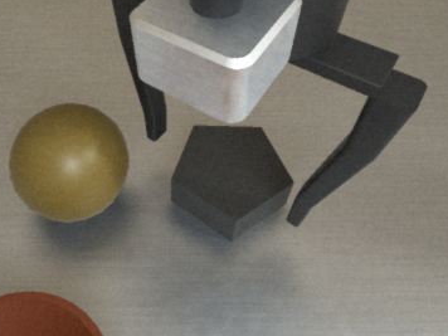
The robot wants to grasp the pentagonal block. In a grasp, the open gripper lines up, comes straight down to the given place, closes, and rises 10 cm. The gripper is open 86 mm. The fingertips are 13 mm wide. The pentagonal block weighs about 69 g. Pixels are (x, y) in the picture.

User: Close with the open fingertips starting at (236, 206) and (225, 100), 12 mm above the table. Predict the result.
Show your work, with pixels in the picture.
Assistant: Way in: a finger hits the pentagonal block at (251, 205).
Answer: A finger hits the pentagonal block on the way in.
